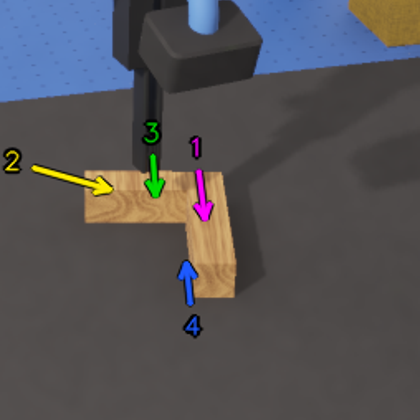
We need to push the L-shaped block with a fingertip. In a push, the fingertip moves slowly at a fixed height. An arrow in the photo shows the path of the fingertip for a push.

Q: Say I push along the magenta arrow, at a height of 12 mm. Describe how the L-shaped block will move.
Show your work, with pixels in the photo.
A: The push goes from (198, 171) to (204, 218).
In the photo, it goes mostly down.
The center of mass is at (179, 218).
The push's line passes right of the center of mass.
Pushing down, right of the center of mass, turns it clockwise.
Answer: It slides, and turns clockwise by about 25° (seen from above).
